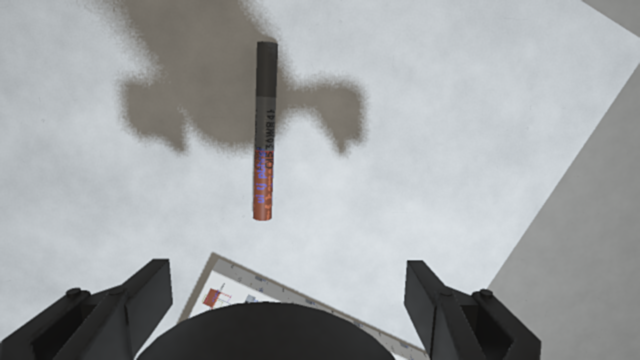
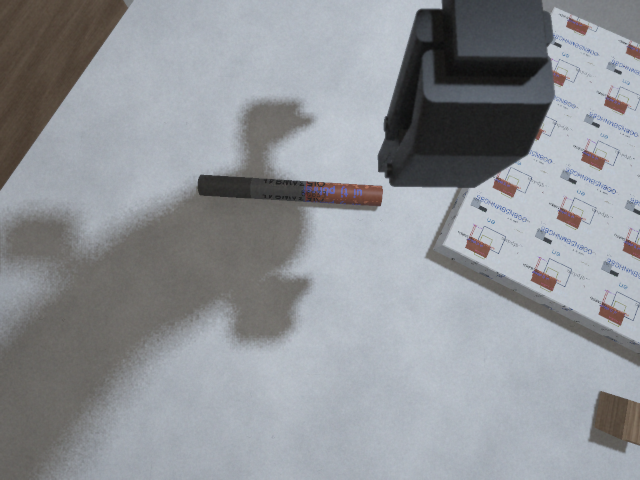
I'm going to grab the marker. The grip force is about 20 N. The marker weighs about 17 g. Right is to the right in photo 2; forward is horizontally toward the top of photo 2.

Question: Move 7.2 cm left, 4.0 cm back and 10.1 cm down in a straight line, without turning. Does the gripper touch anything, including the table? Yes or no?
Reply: No
